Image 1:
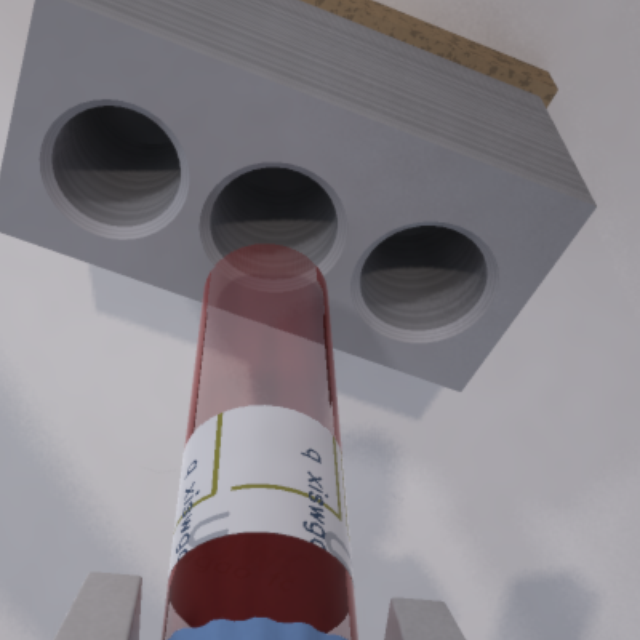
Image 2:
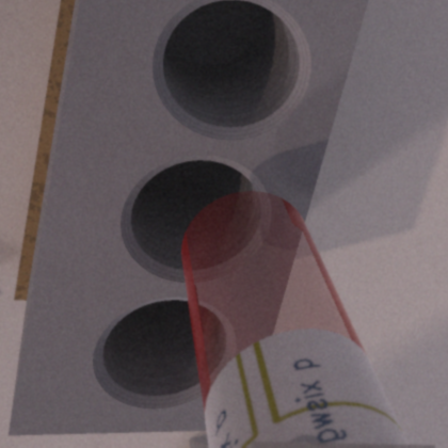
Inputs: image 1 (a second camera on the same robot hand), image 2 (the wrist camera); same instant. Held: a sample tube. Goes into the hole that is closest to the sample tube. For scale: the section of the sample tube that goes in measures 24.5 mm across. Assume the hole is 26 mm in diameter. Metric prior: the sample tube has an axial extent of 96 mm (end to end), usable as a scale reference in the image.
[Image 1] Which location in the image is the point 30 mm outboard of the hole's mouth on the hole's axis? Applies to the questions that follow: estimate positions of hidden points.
(264, 316)
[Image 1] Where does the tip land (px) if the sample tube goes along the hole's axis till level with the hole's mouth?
(268, 263)
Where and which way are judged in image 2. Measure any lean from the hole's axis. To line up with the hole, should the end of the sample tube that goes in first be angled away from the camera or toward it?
toward
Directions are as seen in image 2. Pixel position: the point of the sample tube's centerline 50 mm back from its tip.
(296, 412)
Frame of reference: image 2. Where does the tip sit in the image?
(246, 245)
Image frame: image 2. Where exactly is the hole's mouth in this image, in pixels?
(198, 221)
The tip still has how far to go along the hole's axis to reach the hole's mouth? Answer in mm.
12.0 mm
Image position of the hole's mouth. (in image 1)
(272, 230)
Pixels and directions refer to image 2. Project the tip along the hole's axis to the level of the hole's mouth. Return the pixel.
(236, 216)
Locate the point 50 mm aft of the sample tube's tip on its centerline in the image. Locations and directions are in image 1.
(262, 477)
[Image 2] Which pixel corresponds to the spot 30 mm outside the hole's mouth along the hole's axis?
(217, 303)
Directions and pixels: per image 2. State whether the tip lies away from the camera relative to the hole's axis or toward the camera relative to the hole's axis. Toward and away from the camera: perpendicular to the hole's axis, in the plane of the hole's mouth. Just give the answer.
Away
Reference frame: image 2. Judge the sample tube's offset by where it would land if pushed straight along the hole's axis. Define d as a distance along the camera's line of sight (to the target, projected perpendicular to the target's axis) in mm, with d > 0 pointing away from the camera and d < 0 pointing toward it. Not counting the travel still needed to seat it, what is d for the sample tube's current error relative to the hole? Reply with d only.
1.3
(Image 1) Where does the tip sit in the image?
(265, 295)
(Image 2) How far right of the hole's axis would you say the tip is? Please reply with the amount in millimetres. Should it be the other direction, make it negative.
7.6
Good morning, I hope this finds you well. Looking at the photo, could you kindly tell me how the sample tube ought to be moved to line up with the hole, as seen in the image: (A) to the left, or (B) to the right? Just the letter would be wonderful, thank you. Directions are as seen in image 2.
A
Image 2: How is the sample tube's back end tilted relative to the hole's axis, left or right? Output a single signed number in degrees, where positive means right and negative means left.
-1
